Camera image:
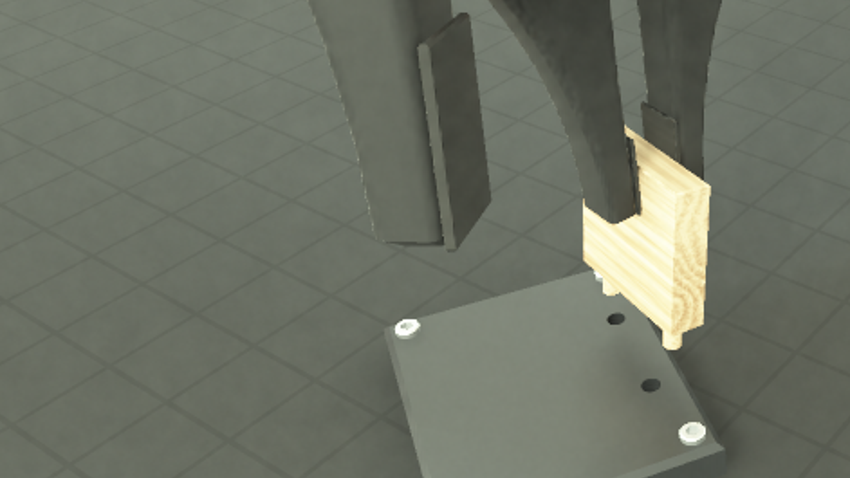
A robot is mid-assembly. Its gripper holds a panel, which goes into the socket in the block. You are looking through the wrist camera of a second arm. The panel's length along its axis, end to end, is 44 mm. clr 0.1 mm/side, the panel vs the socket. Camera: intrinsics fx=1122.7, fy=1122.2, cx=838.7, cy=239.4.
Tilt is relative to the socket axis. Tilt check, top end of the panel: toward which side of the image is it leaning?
Right
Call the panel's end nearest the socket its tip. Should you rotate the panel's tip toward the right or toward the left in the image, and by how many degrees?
Toward the right, 7°
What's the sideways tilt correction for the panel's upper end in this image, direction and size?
Left, 7°
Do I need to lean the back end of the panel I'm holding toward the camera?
Yes.
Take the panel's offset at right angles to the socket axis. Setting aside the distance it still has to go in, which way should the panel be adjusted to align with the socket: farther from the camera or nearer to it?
Nearer
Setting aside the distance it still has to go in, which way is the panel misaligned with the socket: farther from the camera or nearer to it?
Farther
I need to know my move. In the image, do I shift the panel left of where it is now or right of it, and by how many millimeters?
Left of it, 3 mm
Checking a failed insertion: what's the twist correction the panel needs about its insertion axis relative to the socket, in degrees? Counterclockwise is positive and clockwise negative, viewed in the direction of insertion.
-14°
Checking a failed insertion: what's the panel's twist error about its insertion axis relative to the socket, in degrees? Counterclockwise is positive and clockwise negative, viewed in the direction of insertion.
14°
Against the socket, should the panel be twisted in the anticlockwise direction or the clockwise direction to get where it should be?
clockwise
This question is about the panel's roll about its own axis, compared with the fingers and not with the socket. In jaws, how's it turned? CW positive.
+4°
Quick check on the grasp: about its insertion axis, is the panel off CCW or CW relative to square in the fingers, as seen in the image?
CW
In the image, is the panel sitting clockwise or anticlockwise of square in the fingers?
clockwise
